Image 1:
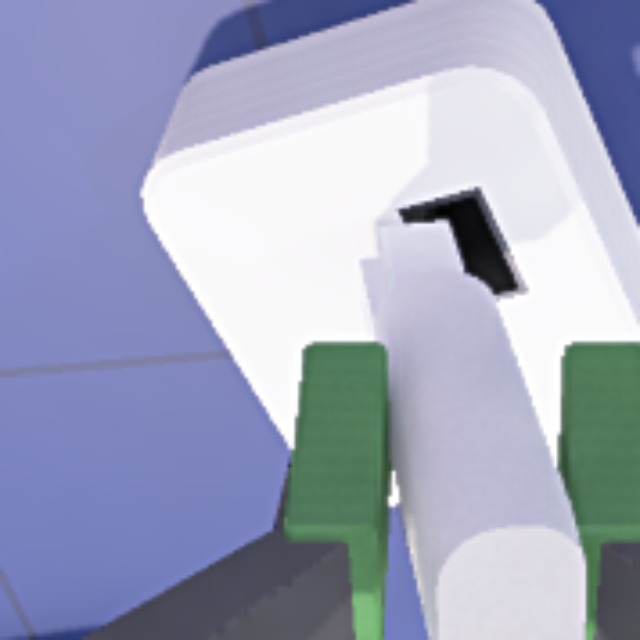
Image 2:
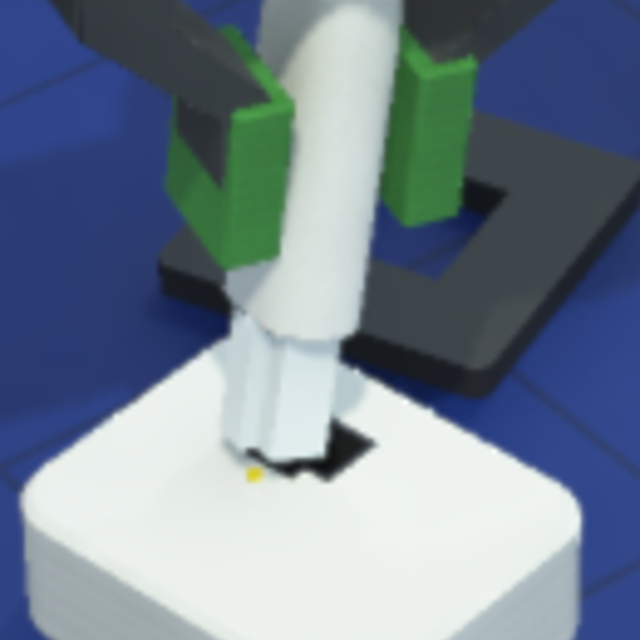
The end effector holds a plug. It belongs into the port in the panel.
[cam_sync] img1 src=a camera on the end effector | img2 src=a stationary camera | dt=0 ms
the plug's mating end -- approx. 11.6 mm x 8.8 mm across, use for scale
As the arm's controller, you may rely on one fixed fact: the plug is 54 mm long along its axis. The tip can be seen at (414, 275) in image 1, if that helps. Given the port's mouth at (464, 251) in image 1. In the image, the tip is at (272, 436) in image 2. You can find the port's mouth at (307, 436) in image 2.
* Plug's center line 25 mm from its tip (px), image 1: (452, 409)
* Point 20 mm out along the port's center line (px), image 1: (443, 386)
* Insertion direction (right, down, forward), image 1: [0.09, -0.64, 0.76]
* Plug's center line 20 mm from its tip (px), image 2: (296, 268)
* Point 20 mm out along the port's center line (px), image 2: (304, 295)
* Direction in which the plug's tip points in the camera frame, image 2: [-0.13, 0.91, 0.39]
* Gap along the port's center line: 0.28 cm
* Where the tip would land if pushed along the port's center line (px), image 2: (273, 455)
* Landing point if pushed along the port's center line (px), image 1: (417, 258)

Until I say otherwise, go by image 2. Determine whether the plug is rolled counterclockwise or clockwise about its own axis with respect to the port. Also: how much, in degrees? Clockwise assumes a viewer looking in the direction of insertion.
22 degrees clockwise

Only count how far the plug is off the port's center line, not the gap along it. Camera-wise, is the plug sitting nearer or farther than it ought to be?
nearer

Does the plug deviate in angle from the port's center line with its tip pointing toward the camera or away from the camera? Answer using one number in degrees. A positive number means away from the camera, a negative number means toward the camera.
-16

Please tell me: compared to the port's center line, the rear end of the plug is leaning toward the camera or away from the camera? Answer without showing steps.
Away
